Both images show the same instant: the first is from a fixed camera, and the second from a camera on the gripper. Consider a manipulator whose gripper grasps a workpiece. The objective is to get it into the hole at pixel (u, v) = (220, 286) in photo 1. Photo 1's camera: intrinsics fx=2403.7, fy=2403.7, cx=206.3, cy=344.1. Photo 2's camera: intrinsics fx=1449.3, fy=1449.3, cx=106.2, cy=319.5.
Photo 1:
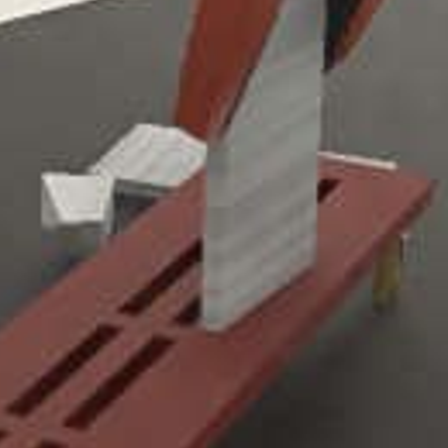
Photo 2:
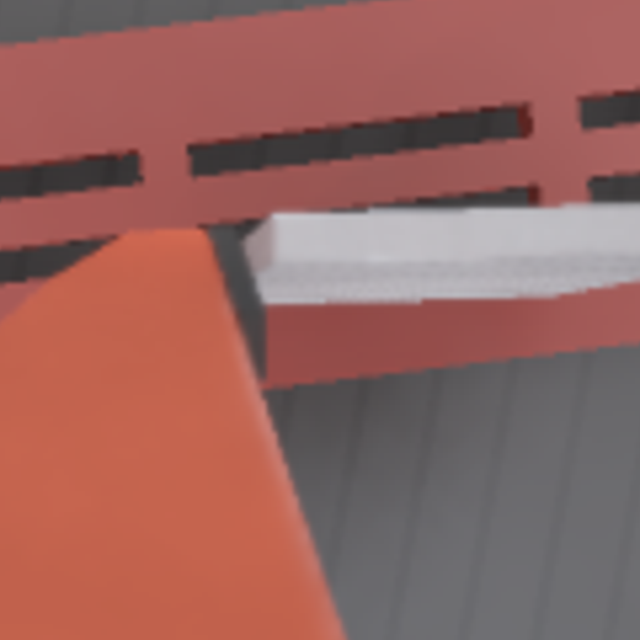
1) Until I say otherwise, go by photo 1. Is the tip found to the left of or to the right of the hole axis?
Right

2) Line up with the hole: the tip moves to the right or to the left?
Left

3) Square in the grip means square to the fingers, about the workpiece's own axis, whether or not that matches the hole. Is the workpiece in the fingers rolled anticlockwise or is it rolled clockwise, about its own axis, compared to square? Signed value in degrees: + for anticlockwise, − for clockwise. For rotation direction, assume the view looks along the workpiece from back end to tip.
0

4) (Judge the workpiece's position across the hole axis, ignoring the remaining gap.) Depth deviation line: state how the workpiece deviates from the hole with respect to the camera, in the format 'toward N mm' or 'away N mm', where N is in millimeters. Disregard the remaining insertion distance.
toward 2.3 mm

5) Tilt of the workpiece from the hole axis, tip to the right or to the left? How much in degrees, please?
3° right

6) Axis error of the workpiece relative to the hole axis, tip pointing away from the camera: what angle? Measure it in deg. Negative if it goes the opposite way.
-1

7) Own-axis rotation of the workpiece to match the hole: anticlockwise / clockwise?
Anticlockwise

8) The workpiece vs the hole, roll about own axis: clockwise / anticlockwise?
Clockwise
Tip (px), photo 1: (259, 293)
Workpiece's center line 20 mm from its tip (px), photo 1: (264, 171)
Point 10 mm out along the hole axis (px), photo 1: (224, 227)
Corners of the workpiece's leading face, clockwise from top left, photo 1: (201, 328), (296, 258), (314, 261), (220, 332)
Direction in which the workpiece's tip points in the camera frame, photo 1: [-0.03, 0.93, 0.37]
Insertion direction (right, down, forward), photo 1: [-0.07, 0.92, 0.39]
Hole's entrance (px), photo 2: (370, 221)
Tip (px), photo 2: (376, 286)
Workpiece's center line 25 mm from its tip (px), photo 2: (433, 267)
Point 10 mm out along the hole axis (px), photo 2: (390, 216)
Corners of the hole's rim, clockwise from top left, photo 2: (196, 225), (539, 183), (543, 218), (200, 260)
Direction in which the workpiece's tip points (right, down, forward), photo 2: [-0.01, 0.04, 1.00]
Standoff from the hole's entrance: 0.3 mm
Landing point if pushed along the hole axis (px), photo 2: (375, 286)
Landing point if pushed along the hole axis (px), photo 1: (259, 295)

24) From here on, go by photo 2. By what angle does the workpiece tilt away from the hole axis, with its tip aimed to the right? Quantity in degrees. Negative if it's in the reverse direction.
0

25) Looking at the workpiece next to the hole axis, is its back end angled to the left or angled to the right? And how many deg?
0°
